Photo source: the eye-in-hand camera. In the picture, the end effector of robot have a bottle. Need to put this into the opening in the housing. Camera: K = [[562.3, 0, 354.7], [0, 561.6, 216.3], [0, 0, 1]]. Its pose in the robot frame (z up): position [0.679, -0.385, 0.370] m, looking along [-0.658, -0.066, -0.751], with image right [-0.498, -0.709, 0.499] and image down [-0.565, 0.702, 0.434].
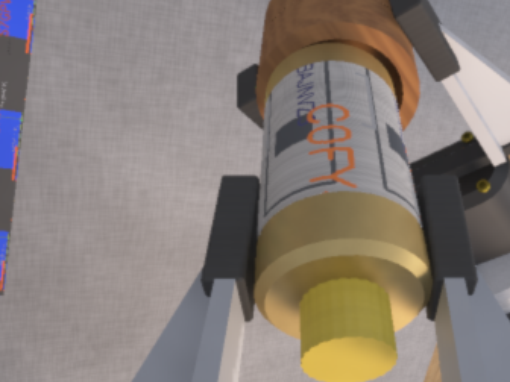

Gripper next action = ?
Move the bottle 2 mm to the right and 1 mm away from the viewer. Then push it straight in.

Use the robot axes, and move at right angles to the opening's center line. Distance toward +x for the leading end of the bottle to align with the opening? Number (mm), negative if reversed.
-2

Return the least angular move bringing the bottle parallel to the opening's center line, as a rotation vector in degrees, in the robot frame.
[-1, 1, 0]

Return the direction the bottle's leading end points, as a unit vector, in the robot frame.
[0.01, -0.51, -0.86]

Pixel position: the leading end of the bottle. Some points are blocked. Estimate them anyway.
x=329, y=96

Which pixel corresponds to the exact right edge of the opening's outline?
x=403, y=95

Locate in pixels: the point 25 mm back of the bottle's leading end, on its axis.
x=334, y=157

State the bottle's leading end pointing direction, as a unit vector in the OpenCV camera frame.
[-0.07, -0.74, 0.67]

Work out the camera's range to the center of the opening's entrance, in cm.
15.7 cm

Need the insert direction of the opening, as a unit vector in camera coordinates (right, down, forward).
[-0.05, -0.74, 0.67]

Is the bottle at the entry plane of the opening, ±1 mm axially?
Yes

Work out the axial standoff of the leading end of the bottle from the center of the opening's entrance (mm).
1

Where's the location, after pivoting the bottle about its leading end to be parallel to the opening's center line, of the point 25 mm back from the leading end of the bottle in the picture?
x=331, y=158

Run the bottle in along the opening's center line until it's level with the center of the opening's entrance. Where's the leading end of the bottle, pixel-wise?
x=329, y=95

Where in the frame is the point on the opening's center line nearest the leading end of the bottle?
x=338, y=98
